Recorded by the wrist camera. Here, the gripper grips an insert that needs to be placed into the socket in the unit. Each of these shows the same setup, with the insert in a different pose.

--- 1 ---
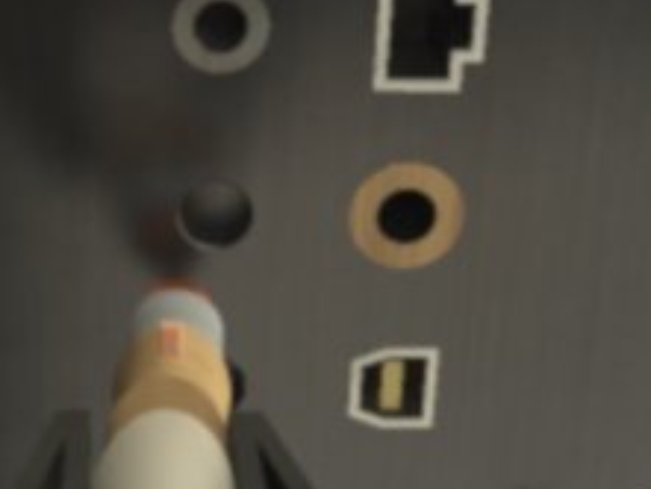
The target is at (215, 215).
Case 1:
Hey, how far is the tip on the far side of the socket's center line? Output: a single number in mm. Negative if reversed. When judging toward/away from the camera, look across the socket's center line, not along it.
8
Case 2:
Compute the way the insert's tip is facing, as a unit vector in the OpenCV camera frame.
[0.07, -0.40, 0.91]

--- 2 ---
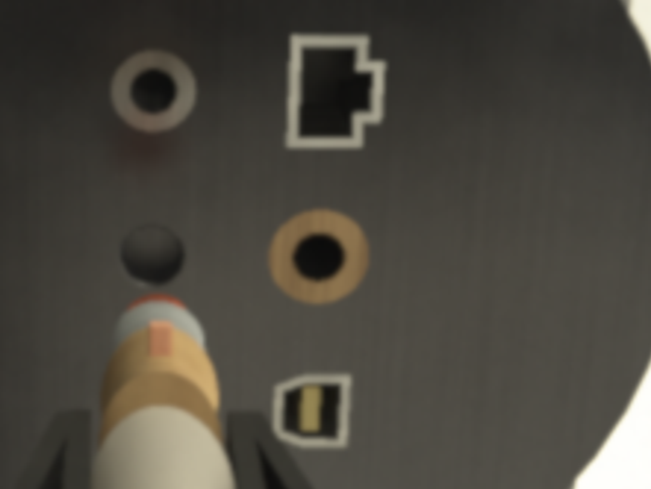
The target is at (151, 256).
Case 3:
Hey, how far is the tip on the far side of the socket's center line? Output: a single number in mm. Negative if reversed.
-4
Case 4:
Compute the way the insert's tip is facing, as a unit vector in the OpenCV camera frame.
[0.01, -0.32, 0.95]

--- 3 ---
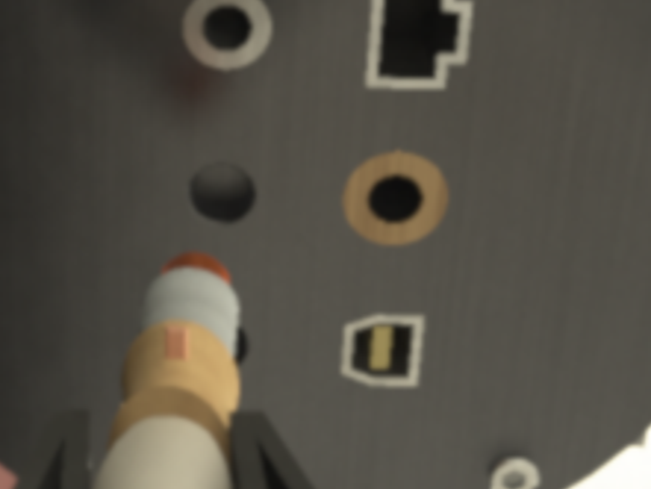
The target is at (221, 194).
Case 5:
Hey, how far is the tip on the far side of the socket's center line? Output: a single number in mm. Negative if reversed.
-3
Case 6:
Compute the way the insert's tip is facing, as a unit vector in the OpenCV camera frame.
[0.13, -0.53, 0.84]

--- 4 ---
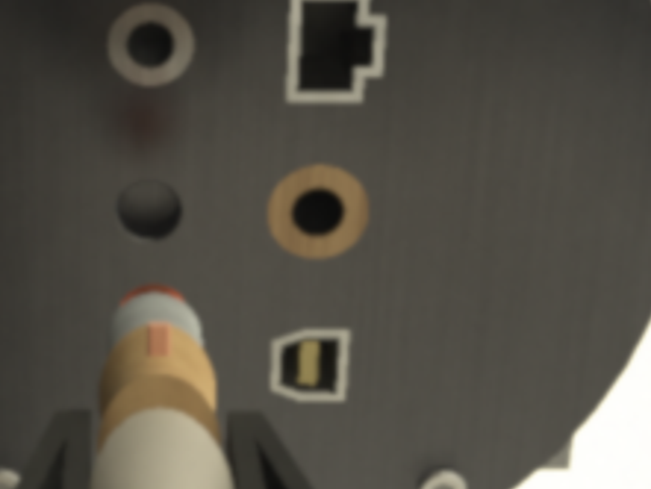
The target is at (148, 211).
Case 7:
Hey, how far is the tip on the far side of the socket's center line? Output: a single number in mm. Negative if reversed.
0
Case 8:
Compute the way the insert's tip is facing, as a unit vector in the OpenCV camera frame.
[0.00, -0.37, 0.93]

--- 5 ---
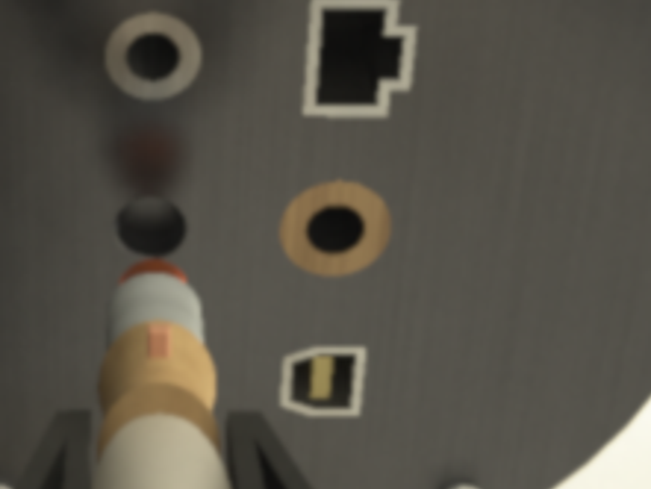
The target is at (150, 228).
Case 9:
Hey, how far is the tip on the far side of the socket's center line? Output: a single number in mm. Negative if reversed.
0
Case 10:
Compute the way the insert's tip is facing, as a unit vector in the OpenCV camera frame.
[0.00, -0.49, 0.87]

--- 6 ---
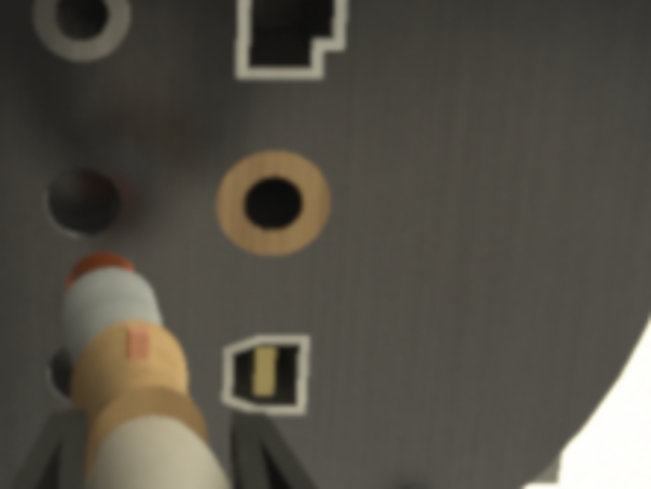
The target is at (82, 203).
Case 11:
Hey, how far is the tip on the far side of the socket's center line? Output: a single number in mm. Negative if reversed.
5
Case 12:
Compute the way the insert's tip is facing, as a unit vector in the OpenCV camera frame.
[-0.17, -0.53, 0.83]

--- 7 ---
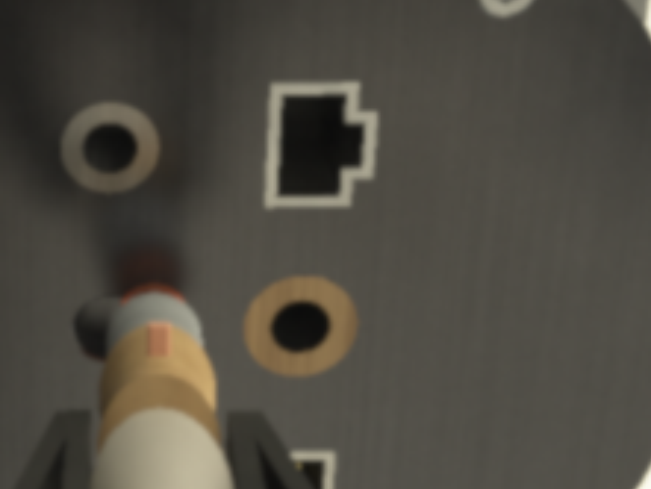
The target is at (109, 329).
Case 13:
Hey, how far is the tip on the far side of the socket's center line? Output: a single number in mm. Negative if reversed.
-2
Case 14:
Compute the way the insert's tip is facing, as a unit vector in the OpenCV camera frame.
[0.00, -0.37, 0.93]

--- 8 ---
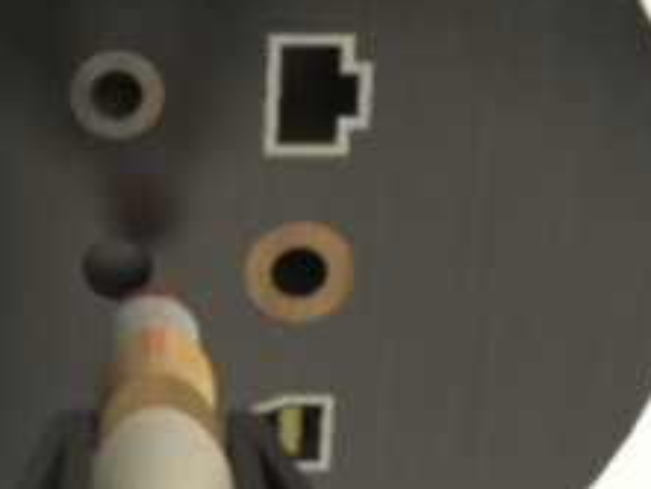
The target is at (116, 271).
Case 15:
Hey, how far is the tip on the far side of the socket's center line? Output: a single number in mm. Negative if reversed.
0
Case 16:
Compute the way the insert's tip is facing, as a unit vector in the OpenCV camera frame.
[-0.01, -0.36, 0.93]
